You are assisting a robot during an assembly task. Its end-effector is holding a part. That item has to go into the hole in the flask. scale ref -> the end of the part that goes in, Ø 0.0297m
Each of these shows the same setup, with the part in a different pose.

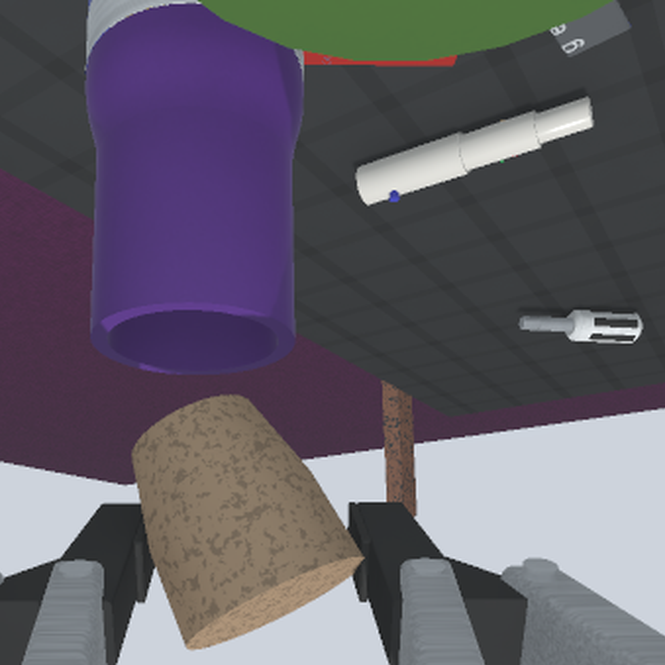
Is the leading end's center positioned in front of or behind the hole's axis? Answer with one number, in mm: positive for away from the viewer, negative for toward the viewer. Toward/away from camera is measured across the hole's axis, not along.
0.1

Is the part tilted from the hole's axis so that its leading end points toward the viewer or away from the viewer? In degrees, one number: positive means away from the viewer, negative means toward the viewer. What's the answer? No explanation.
11.5
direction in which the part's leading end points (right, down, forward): [-0.43, -0.85, 0.32]

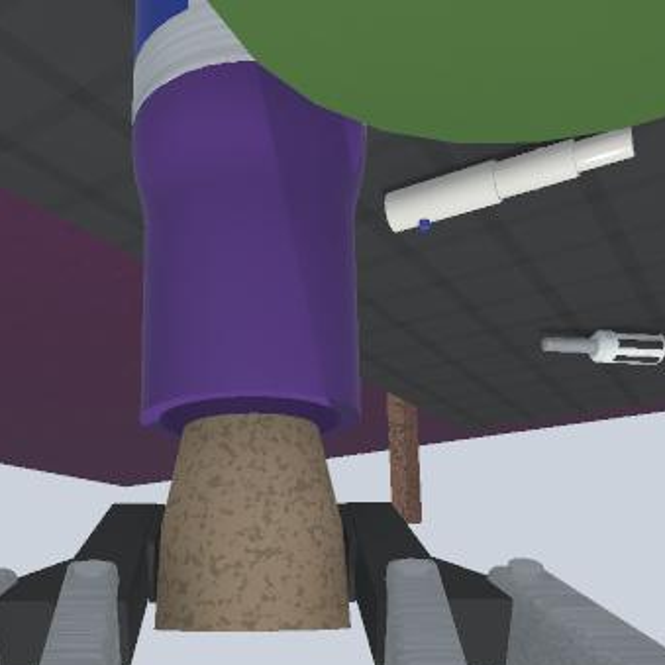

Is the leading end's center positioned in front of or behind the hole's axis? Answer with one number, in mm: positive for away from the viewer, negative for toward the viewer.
3.9

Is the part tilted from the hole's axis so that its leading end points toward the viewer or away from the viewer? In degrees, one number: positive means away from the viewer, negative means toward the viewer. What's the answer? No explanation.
-0.8
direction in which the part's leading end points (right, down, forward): [-0.01, -0.98, 0.17]

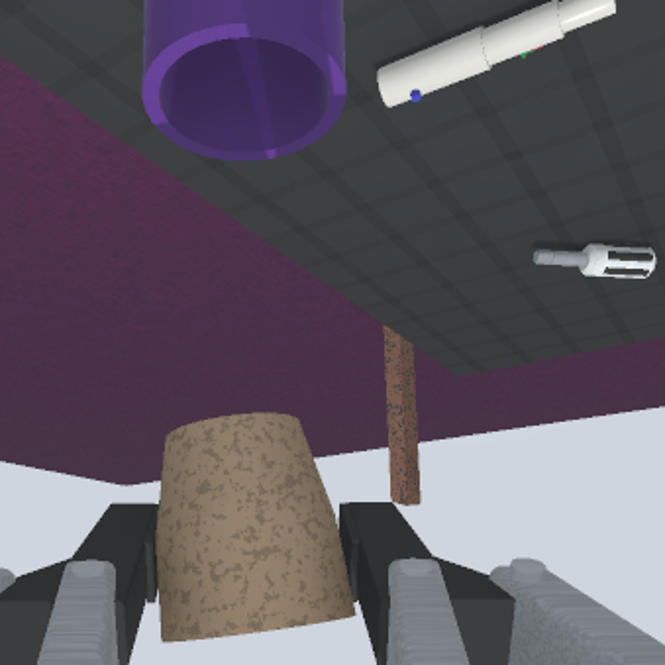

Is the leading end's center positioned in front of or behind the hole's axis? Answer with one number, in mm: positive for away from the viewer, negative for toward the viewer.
5.3

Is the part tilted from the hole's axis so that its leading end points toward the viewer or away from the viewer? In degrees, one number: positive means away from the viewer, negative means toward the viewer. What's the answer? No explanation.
-1.7
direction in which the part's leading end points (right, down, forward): [-0.13, -0.98, 0.16]

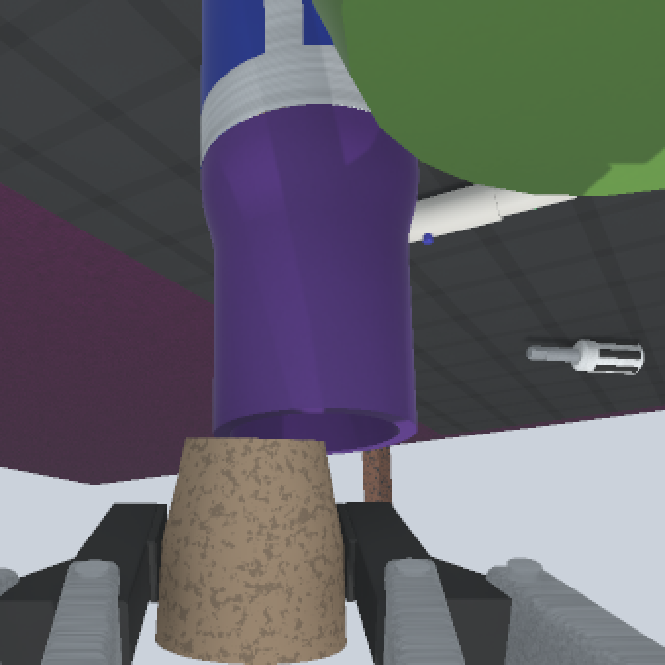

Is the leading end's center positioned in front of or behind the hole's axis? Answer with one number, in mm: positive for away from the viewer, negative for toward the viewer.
-9.8

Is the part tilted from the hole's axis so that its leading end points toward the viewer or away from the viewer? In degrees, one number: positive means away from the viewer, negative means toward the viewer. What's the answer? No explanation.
-11.6
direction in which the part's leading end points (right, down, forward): [0.02, -1.00, -0.02]

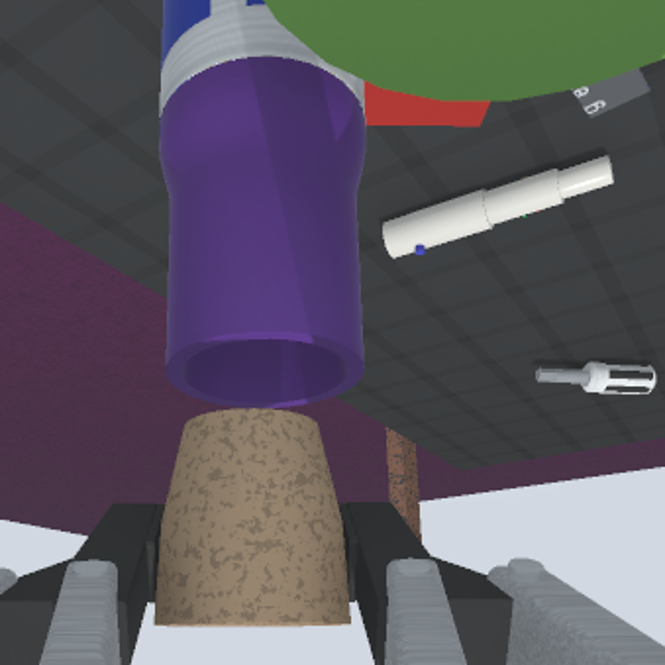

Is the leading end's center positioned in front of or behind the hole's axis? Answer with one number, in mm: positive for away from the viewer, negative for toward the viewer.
-5.7

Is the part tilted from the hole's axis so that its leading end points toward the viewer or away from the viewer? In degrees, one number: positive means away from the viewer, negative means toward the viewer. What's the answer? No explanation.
-2.8
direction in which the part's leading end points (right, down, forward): [0.00, -0.98, 0.22]

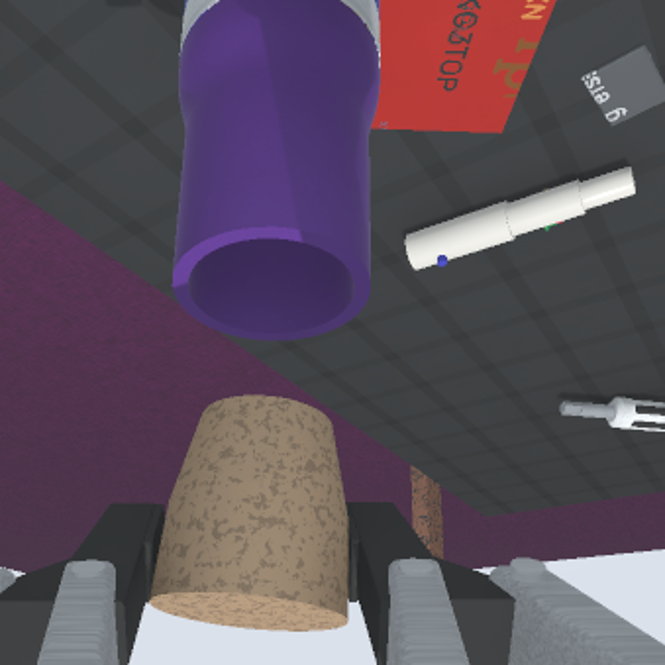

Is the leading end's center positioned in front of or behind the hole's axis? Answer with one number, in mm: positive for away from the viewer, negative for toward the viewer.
2.8

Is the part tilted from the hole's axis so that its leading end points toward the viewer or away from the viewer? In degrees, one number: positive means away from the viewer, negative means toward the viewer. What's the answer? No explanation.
0.0
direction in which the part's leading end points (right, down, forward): [0.10, -0.93, 0.34]

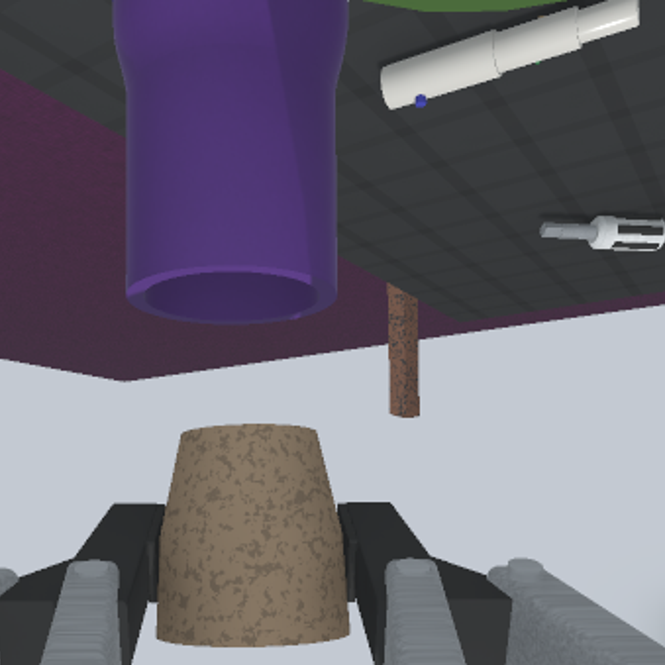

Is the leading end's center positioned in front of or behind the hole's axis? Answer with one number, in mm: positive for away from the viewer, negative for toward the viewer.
-1.6

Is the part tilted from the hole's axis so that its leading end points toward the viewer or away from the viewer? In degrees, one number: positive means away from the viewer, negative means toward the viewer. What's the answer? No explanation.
2.1
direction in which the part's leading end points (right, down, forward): [-0.02, -1.00, 0.09]
